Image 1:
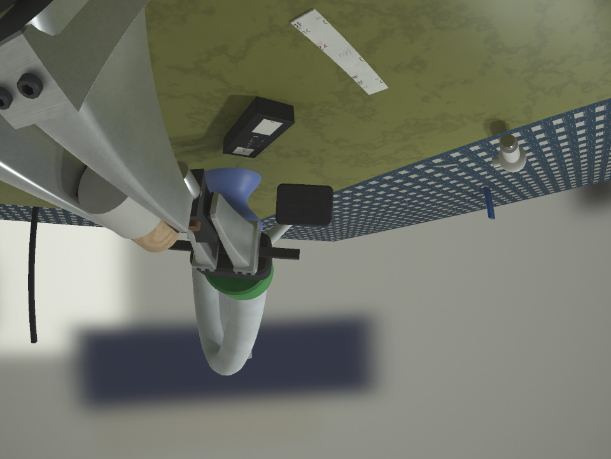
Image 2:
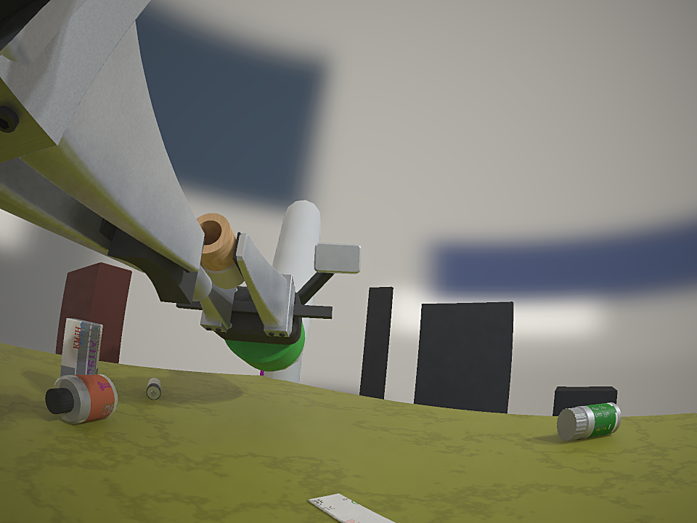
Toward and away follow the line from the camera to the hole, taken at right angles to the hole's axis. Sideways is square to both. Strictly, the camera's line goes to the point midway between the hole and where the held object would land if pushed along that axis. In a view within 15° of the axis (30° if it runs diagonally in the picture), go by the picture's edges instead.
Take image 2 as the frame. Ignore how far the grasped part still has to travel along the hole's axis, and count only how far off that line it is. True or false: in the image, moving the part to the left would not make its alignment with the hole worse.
False
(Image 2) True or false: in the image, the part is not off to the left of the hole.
False
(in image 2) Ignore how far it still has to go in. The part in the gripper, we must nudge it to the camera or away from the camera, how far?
Away from the camera, 24 mm.
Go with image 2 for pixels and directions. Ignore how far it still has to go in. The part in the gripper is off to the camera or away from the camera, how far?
To the camera, 24 mm.
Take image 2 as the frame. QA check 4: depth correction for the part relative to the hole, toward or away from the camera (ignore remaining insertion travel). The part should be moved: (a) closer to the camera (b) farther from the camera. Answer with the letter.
b
